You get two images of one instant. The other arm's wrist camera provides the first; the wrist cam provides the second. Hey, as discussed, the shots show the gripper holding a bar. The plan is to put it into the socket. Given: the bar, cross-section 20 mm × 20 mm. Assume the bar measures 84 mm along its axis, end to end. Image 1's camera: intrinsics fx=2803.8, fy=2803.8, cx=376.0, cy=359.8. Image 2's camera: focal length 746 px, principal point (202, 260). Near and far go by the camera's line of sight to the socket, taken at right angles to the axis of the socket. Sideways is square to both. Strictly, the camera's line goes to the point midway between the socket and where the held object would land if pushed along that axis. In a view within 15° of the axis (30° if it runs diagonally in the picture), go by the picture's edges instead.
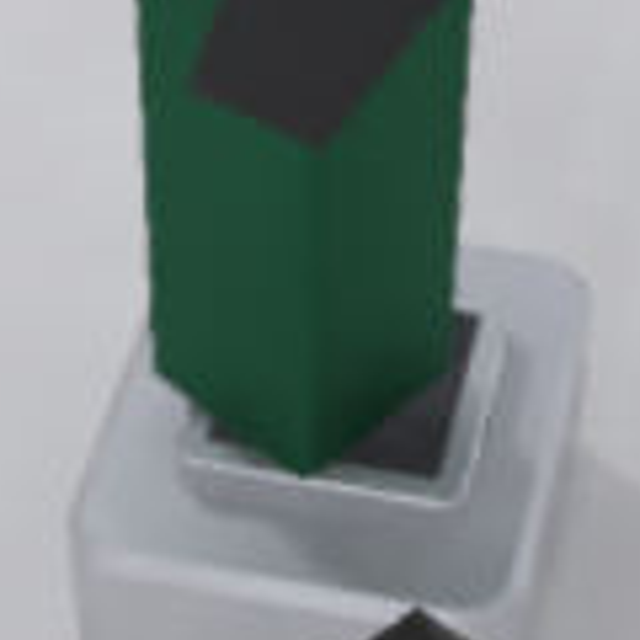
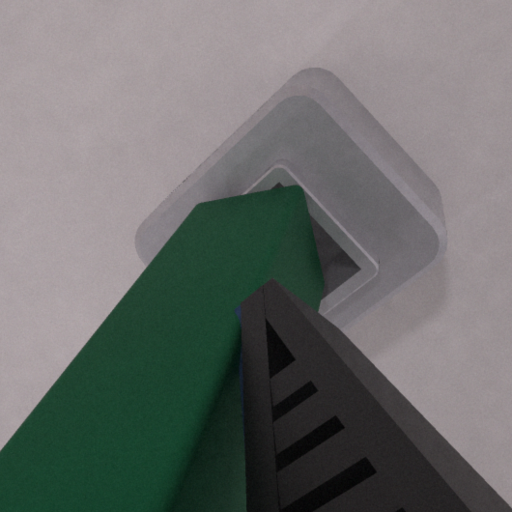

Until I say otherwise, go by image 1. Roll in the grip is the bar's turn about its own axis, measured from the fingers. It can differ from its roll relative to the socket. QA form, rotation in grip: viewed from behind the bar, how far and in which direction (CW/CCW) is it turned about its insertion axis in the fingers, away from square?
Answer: 30° CW

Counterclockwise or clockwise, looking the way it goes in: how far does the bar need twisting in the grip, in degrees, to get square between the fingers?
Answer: counterclockwise, 30 degrees

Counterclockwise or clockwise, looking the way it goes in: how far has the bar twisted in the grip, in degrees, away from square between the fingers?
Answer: clockwise, 30 degrees

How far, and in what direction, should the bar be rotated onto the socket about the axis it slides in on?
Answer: 30 degrees counterclockwise

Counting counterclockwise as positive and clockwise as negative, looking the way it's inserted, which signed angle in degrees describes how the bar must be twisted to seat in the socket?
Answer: 30°

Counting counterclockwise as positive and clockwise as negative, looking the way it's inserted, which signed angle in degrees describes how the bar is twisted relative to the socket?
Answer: -30°

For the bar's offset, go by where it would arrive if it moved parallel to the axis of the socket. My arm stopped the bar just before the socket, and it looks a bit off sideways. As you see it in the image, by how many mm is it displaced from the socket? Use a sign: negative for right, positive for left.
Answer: +4.2 mm

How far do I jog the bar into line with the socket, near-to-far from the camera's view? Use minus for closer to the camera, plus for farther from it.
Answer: -0.7 mm

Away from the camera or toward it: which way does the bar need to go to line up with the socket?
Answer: toward

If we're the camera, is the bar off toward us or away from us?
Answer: away from us
